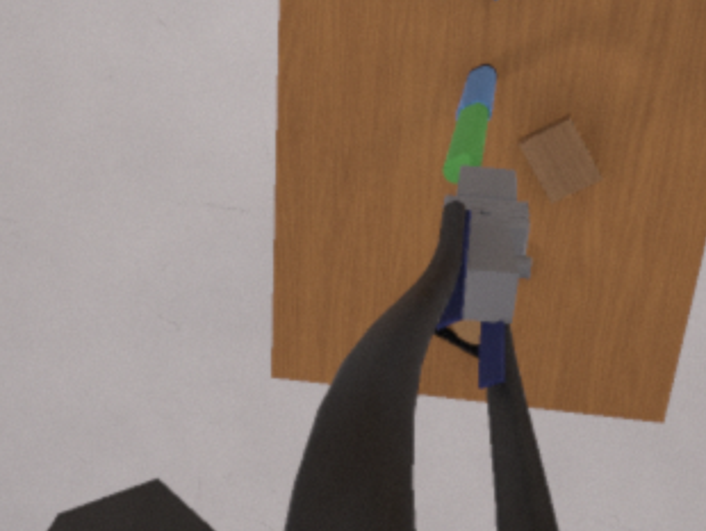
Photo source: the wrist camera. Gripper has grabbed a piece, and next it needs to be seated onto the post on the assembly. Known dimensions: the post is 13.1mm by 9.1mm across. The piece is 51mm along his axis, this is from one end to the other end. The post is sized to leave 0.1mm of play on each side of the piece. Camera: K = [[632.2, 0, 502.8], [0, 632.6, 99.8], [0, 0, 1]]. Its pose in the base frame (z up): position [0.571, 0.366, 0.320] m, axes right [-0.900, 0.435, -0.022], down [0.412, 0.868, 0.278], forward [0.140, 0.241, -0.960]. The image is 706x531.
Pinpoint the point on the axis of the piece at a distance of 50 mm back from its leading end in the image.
(481, 294)
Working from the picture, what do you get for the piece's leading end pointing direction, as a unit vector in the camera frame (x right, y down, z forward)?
[0.00, -0.42, 0.91]
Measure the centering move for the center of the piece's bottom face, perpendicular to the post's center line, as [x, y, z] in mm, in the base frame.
[6.0, -6.6, 0.0]
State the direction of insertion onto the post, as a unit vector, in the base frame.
[0.00, 0.00, -1.00]
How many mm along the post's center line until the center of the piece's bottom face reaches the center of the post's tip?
6.0 mm
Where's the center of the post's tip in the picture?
(461, 168)
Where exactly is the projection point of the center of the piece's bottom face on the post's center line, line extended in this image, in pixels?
(460, 175)
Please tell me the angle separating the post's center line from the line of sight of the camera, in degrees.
23 deg
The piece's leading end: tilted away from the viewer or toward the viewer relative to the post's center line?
toward
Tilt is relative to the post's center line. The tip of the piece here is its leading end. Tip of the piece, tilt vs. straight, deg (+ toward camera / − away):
8°
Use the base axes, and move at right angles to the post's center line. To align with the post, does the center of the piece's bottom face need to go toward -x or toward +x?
+x
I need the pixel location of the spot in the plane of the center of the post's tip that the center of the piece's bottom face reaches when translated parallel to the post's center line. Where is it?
(487, 178)
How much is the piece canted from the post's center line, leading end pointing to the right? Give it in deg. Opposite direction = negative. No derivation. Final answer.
-3
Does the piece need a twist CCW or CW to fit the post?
It needs a 32° twist CCW.
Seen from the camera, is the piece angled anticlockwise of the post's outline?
No
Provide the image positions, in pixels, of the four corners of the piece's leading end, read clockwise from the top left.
(460, 164), (516, 169), (511, 206), (456, 201)
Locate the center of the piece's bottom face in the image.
(486, 185)
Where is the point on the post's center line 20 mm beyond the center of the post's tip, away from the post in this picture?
(456, 194)
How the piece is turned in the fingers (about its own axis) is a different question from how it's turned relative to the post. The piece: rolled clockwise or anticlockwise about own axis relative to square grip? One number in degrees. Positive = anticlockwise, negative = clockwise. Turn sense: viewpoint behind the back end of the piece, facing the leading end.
-32
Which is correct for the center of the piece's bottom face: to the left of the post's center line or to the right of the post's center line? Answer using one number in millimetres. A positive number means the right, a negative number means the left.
8.8
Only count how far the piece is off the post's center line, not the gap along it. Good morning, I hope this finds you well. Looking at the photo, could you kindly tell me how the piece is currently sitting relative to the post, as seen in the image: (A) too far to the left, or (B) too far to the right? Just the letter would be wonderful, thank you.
B
